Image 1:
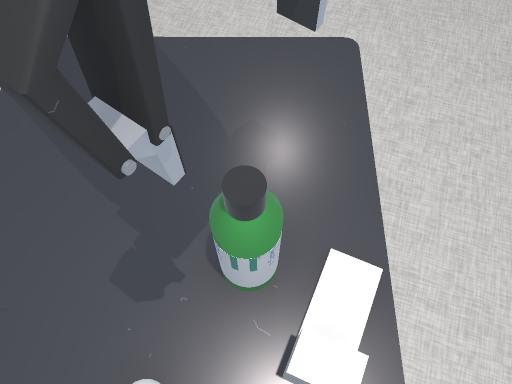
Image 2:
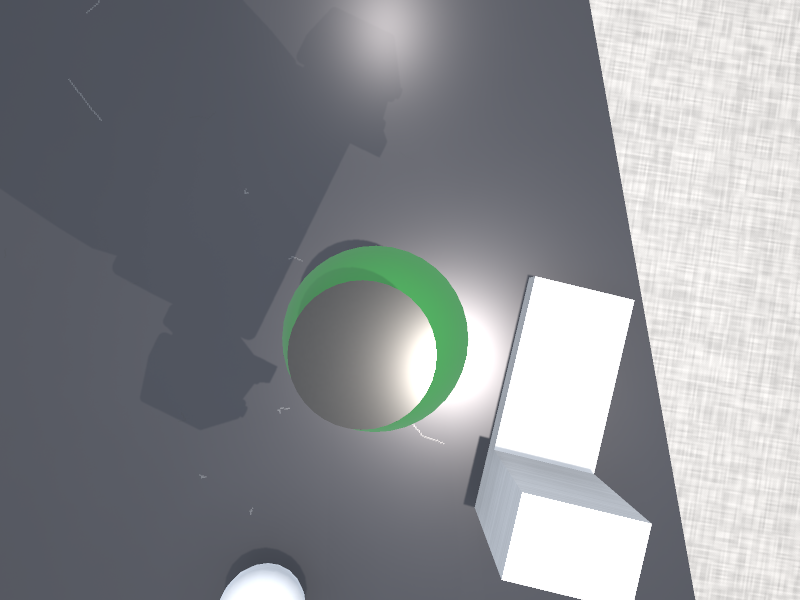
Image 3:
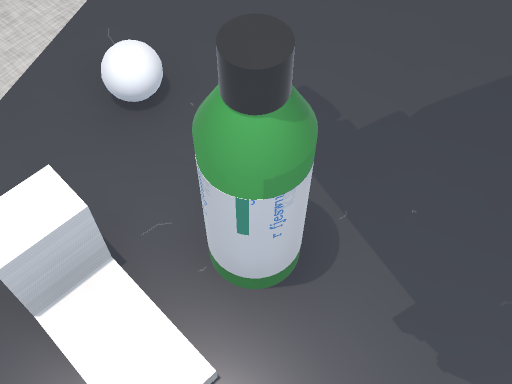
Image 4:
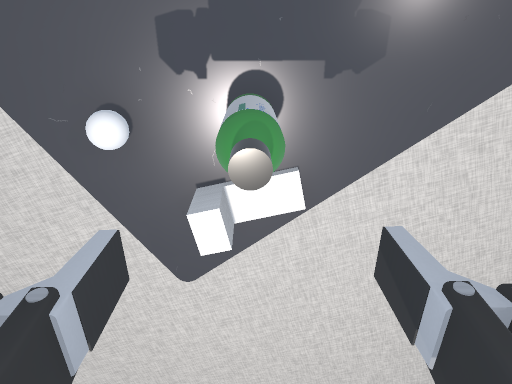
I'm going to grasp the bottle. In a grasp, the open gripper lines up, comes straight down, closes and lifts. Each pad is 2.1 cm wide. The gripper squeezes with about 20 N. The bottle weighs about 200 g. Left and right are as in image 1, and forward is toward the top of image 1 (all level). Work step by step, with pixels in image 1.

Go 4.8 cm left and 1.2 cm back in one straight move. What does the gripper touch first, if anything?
Path of the gripper's tip: [236, 84] to [119, 107]
Height above the table: 25.0 cm to 25.0 cm
Nothing is in the way.
Answer: Nothing
